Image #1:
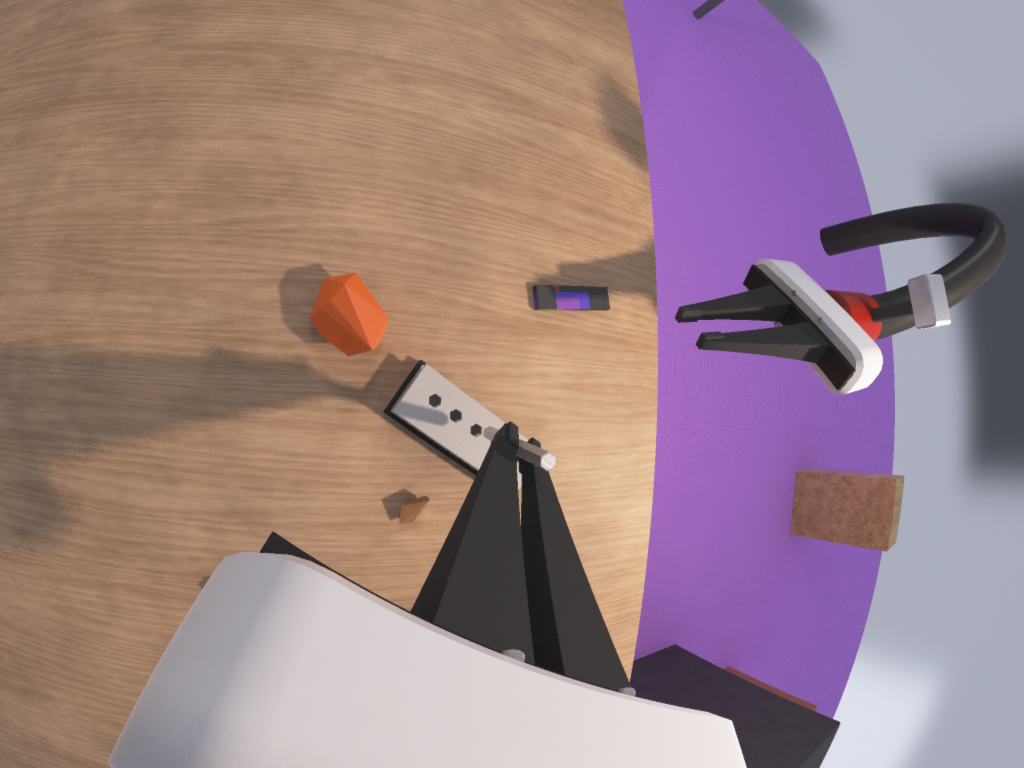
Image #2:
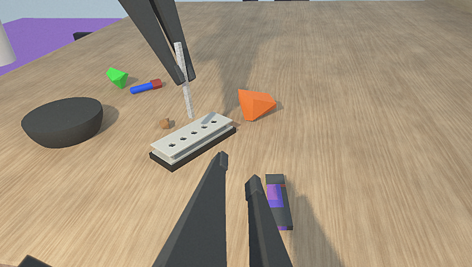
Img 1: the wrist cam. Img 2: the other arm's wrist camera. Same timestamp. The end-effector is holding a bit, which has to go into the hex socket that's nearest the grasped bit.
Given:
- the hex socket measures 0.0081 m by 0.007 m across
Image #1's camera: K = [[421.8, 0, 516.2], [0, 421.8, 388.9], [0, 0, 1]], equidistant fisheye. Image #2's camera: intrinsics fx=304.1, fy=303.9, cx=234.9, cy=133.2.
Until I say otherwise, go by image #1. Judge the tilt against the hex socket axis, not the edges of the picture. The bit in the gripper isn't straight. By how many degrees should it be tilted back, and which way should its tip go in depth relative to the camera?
4°, tip toward the camera
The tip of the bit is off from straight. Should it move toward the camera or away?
toward
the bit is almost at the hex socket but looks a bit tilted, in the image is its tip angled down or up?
its tip is angled up.
